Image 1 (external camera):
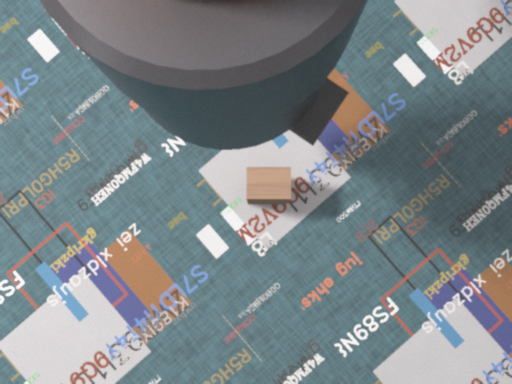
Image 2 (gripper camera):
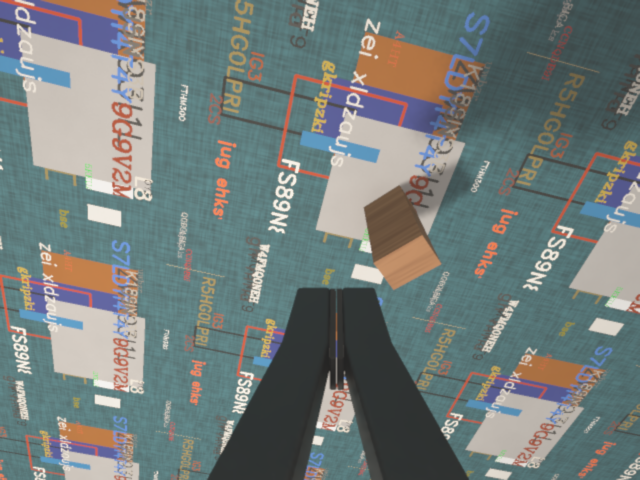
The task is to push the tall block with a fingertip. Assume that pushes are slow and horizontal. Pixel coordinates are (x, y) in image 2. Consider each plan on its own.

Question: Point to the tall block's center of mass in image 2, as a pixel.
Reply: [396, 231]

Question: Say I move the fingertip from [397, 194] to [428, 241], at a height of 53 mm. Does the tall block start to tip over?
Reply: Yes

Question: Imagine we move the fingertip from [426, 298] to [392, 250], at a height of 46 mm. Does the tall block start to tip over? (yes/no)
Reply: yes
